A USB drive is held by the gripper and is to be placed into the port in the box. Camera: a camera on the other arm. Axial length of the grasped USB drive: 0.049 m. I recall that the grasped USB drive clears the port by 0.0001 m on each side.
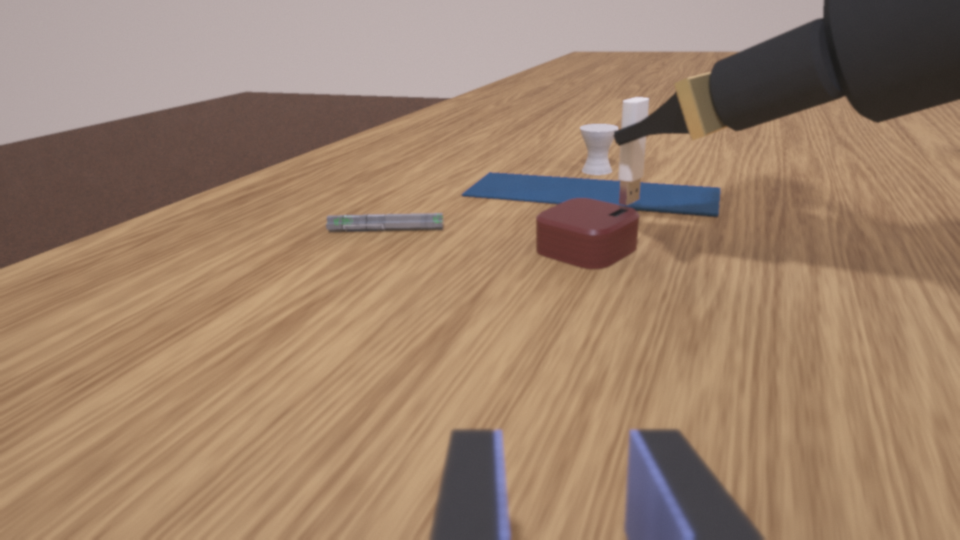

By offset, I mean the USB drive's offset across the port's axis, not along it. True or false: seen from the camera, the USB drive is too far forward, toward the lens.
False

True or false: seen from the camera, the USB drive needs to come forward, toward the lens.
True

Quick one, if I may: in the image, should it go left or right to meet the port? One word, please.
left

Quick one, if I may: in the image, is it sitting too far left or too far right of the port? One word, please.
right

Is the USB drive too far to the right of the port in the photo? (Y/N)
Y
